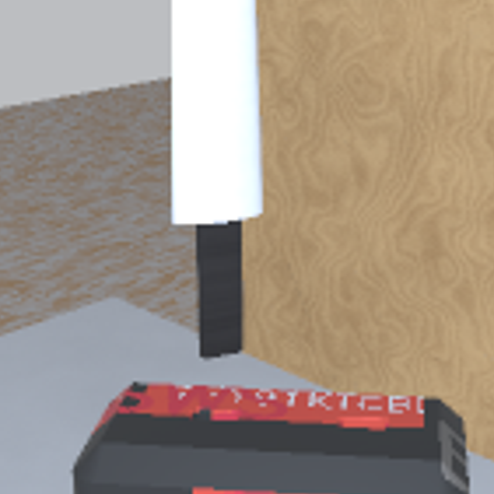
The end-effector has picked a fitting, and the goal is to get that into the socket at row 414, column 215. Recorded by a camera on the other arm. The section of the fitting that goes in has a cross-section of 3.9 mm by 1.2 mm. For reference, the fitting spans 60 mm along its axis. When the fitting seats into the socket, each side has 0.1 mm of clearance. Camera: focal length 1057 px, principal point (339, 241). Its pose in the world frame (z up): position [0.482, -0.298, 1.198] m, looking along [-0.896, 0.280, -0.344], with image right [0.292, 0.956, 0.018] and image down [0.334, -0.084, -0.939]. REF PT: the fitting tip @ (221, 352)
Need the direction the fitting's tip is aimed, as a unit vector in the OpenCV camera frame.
[-0.02, 0.94, 0.34]
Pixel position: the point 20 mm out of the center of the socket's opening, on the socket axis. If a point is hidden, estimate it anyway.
(209, 172)
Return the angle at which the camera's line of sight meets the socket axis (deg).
61 deg
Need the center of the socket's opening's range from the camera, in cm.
8.6 cm
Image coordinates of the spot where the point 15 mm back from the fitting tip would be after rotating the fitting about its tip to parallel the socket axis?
(217, 180)
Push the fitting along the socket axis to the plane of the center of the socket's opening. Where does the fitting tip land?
(222, 381)
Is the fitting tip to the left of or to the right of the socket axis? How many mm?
right, 0.6 mm
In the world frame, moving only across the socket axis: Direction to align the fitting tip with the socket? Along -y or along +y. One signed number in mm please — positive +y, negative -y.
-1.6
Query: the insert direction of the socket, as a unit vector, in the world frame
[0.01, 0.00, -1.00]
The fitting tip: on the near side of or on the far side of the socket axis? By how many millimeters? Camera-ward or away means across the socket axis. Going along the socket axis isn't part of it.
far side, 5.7 mm
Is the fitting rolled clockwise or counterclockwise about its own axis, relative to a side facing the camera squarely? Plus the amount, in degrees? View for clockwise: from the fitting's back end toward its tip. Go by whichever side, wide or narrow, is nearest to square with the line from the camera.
Can't tell exactly from this view: somewhere between 13 deg counterclockwise and 48 deg counterclockwise. I'd look again from closer, or from another side.
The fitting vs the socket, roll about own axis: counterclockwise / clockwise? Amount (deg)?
Can't tell exactly from this view: somewhere between 26 deg counterclockwise and 61 deg counterclockwise. I'd look again from closer, or from another side.
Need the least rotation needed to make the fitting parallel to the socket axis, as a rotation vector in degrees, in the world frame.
[0, 0, 0]
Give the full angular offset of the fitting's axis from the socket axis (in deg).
0 deg
